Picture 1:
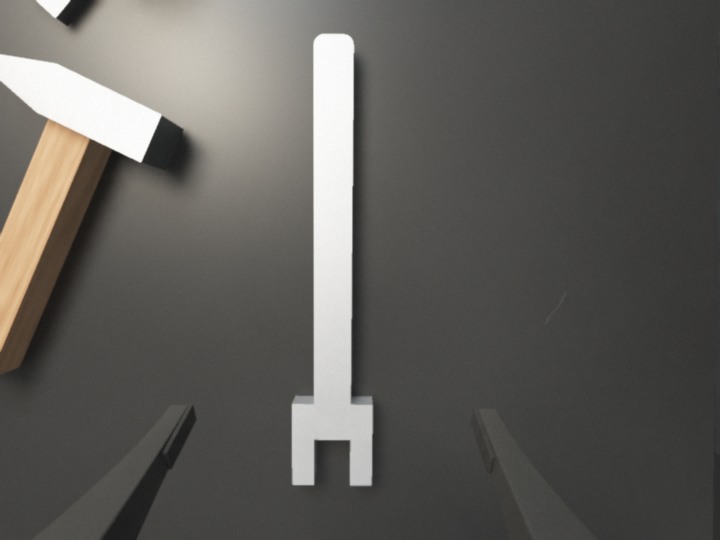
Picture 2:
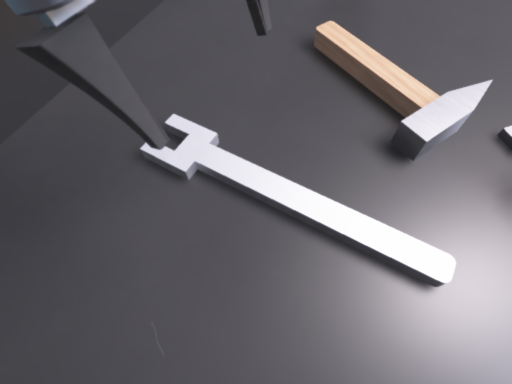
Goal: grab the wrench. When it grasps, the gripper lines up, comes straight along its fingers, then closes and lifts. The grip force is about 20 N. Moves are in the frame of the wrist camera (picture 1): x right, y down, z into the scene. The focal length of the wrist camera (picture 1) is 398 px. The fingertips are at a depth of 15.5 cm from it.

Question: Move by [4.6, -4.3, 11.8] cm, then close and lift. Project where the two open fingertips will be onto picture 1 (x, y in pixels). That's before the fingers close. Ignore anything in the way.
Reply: [332, 288] and [490, 290]

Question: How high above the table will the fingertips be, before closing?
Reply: 0.2 cm

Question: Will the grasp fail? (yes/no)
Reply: yes
